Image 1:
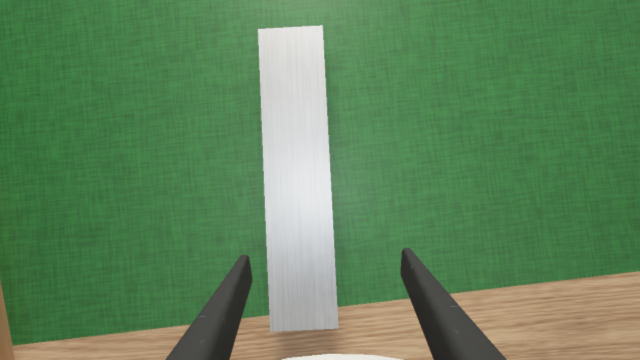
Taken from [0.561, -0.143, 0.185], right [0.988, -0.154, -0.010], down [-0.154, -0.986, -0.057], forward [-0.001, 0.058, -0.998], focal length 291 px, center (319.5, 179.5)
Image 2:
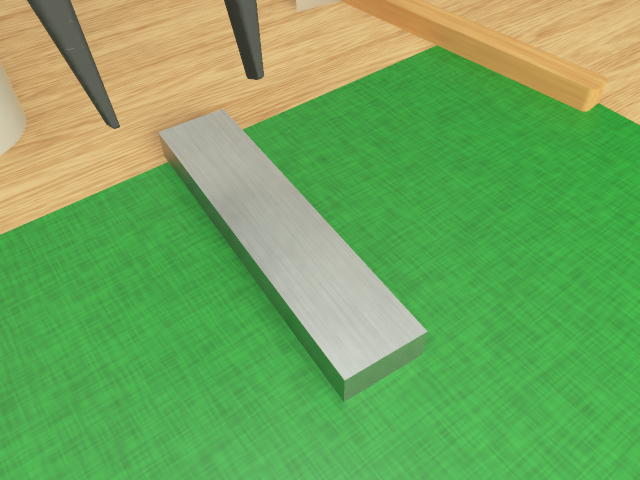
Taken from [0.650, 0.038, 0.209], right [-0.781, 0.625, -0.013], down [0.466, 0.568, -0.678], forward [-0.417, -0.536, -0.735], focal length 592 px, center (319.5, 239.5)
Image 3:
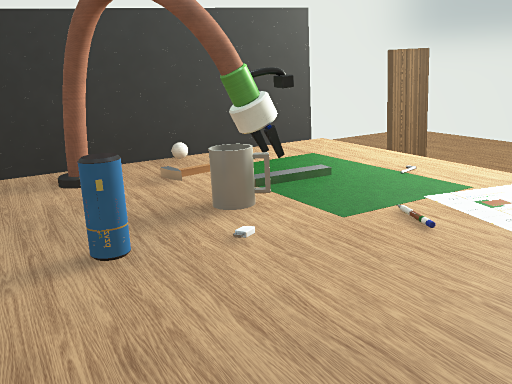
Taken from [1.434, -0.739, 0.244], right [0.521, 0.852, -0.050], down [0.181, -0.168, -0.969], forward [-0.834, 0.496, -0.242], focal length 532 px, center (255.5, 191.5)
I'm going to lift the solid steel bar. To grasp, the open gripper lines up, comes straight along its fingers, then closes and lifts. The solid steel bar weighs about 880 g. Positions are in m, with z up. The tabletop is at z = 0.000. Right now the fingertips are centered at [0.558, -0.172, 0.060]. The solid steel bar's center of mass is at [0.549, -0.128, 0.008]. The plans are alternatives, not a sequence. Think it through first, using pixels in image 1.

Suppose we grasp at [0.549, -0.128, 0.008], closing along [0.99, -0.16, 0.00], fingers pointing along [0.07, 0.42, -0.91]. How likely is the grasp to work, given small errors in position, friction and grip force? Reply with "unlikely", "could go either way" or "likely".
Open fingertips: [246, 175] and [351, 175]
Their height above the table: 0.008 m
Way in: clear.
The fingers overlap it by 0.013 m from their tips.
Width at the pads: 0.039 m
Once gripped, the pads press on it head-on.
Weight: about 880 g
Center of mass: [298, 175]
The pads can hold that.
Answer: likely

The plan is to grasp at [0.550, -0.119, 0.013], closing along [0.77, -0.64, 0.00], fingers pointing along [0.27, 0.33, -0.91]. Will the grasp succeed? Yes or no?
Open fingertips: [252, 131] and [344, 186]
Their height above the table: 0.013 m
Way in: clear.
The fingers overlap it by 0.007 m from their tips.
They meet a corner or a slope.
That's too steep for friction to hold.
Answer: No
